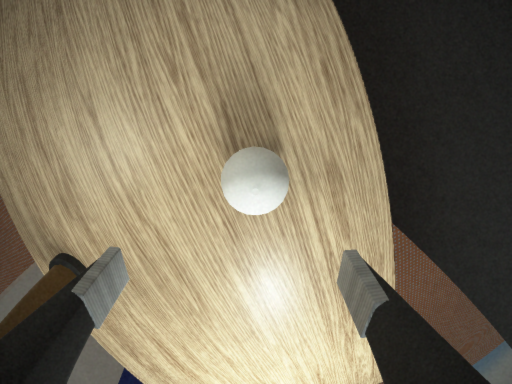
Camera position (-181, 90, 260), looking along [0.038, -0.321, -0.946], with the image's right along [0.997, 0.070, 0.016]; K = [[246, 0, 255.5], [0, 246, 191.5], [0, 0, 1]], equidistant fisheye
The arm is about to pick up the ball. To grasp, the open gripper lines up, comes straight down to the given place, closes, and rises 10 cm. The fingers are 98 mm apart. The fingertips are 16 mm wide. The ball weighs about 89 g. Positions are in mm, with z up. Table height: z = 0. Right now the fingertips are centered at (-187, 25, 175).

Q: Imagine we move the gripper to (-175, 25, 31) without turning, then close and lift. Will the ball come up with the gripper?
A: Yes

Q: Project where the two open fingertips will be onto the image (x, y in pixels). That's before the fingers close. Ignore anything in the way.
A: (203, 178) and (303, 179)

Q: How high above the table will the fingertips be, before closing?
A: 31 mm
